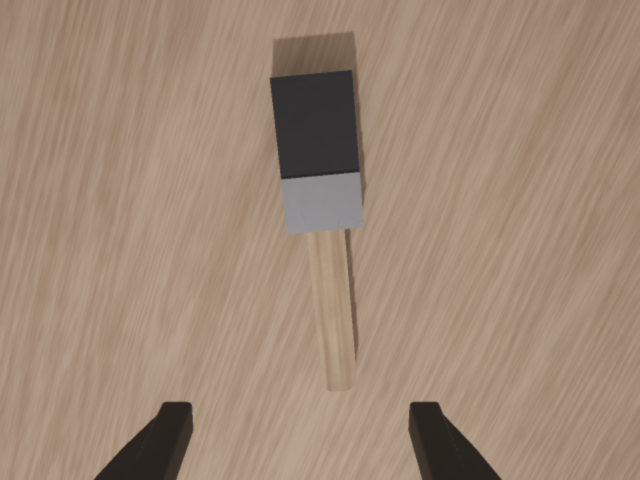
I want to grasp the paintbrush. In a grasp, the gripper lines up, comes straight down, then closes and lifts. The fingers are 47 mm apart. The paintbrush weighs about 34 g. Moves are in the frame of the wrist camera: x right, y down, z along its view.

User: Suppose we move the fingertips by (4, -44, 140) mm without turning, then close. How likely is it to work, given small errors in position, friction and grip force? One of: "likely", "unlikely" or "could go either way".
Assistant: could go either way

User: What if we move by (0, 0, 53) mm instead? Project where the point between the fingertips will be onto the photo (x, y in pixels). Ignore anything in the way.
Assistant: (306, 362)
